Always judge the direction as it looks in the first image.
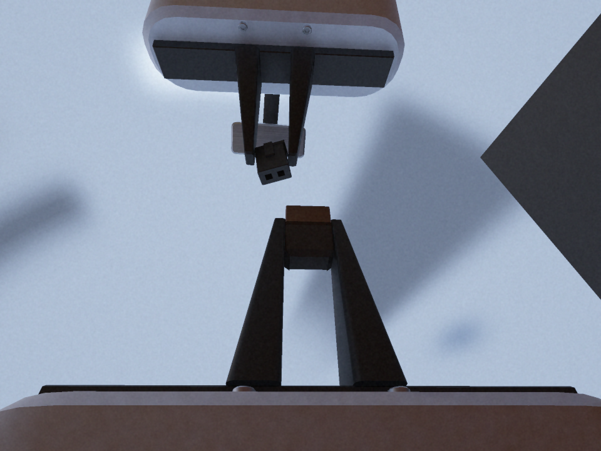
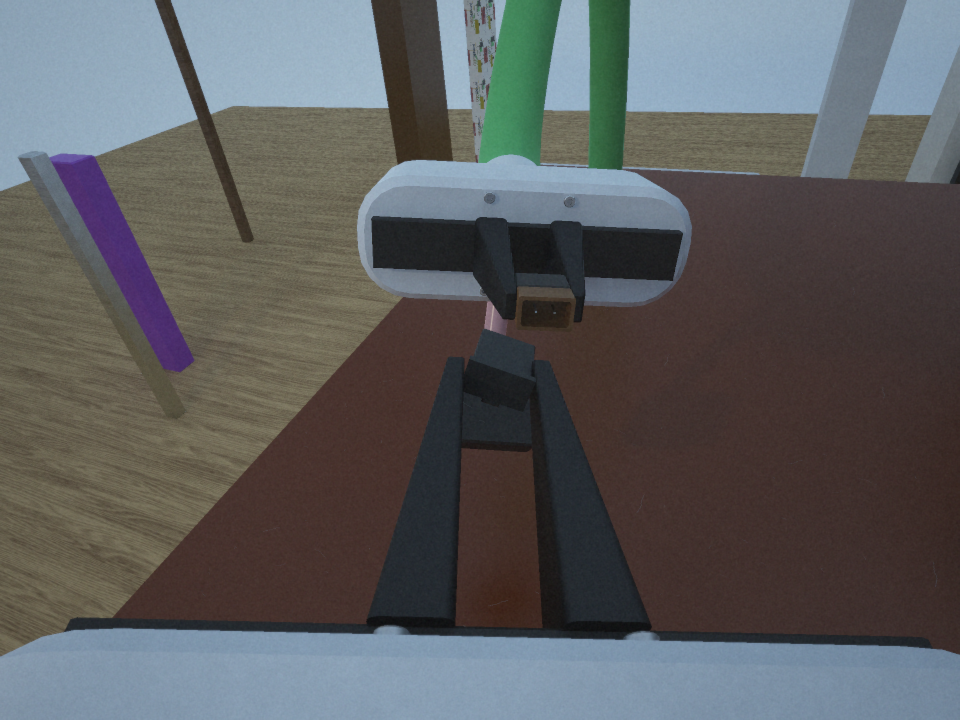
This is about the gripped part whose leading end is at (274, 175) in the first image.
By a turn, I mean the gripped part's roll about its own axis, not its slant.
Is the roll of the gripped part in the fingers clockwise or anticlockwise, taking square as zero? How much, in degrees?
15° anticlockwise

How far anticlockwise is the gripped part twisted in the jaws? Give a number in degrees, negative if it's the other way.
15
